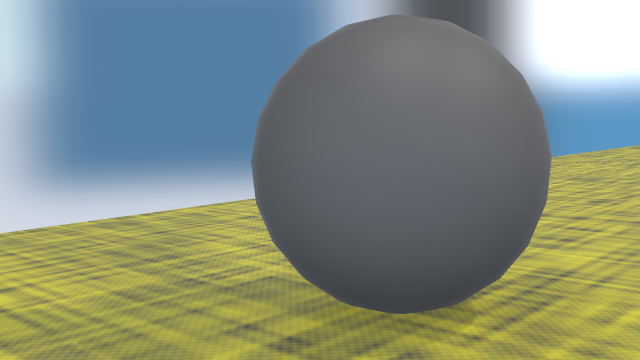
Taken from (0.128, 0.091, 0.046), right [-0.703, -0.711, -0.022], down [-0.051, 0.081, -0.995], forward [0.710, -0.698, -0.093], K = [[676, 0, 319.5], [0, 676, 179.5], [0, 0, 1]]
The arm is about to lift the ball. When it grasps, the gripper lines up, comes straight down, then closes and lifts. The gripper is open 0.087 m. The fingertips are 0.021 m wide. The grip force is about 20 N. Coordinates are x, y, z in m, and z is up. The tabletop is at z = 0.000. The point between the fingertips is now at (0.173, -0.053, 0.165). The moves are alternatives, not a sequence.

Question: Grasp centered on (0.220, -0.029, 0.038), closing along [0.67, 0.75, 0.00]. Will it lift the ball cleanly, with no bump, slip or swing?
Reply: Yes.

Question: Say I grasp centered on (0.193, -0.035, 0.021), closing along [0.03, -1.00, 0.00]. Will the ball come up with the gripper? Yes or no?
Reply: No

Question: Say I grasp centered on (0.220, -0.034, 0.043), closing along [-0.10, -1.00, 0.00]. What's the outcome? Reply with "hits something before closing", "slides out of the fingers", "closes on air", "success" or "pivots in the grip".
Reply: success

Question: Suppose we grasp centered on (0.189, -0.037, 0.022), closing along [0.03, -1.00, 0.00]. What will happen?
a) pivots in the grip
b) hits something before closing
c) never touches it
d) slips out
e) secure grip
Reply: d

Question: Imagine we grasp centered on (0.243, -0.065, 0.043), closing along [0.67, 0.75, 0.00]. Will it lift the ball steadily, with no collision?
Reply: No
